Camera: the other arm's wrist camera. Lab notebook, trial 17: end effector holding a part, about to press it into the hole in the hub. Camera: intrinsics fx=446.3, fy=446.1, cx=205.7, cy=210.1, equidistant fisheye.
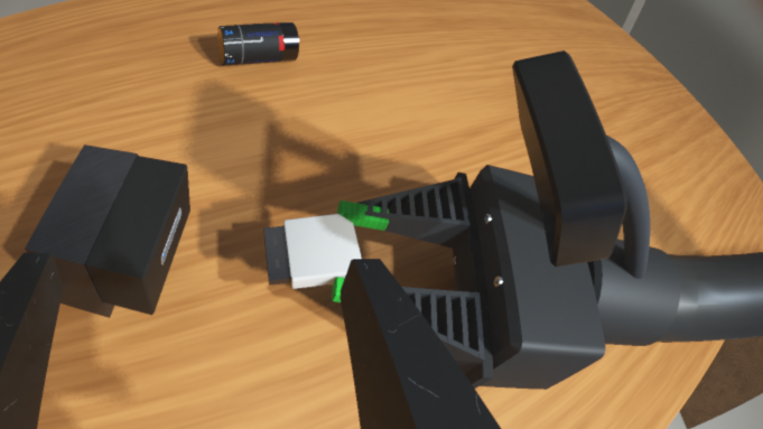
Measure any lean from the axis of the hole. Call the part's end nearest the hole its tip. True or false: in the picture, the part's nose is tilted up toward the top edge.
False
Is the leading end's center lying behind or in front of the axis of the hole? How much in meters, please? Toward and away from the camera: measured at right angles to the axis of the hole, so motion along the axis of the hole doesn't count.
Unclear from this view: somewhere between 0.002 m in front and 0.008 m behind. A closer look or another angle would help.
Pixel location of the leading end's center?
(266, 255)
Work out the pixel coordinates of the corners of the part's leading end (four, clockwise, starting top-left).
(263, 227), (264, 233), (269, 286), (268, 280)
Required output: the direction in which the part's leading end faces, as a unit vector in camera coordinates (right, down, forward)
[-0.98, 0.12, 0.14]
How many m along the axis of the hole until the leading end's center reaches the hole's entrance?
0.045 m
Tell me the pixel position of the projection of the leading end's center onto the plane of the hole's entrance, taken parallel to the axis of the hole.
(171, 235)
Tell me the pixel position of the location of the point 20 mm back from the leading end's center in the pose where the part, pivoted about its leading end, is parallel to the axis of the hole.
(309, 264)
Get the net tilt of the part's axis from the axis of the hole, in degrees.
18 degrees
